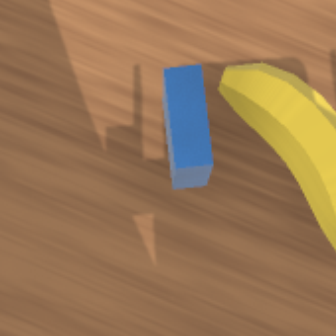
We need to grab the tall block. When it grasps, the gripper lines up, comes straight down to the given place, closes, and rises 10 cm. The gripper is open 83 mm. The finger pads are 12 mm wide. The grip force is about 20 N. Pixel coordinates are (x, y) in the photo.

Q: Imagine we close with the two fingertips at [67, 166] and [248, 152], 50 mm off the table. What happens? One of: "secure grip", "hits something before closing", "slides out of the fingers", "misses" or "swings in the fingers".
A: secure grip
